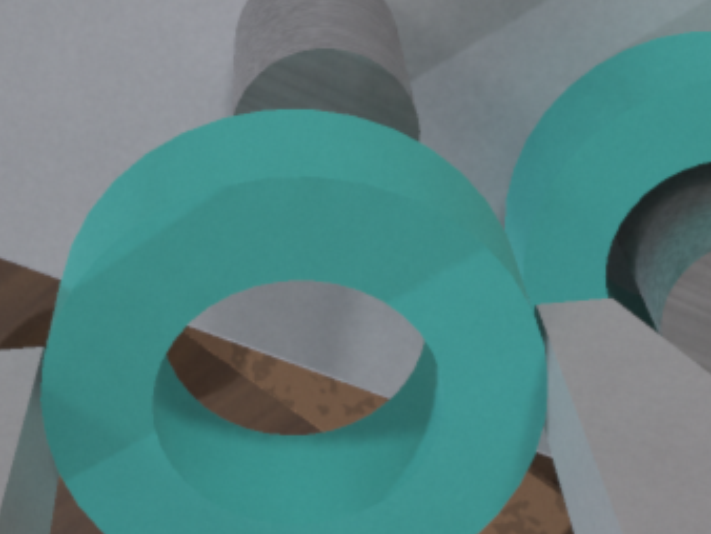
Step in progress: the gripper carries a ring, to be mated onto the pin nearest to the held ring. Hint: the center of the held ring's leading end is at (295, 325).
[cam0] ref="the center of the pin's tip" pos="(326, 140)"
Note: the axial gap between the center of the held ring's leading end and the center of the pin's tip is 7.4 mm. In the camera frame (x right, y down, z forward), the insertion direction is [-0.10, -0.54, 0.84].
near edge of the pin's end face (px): (321, 48)
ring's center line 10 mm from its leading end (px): (298, 389)
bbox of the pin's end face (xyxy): [230, 48, 420, 225]
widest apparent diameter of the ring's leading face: 462 px
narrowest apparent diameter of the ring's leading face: 399 px
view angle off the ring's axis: 29.7°
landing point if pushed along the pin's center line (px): (293, 283)

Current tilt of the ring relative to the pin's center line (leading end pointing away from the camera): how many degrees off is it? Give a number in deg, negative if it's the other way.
0.0

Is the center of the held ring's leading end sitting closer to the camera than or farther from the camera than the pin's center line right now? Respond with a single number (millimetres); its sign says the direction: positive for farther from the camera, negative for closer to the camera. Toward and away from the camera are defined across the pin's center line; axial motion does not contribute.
13.3

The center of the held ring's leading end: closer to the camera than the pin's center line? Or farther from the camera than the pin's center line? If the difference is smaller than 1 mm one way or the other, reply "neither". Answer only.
farther

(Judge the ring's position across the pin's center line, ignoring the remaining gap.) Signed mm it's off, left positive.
3.5 mm

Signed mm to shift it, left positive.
-3.5 mm
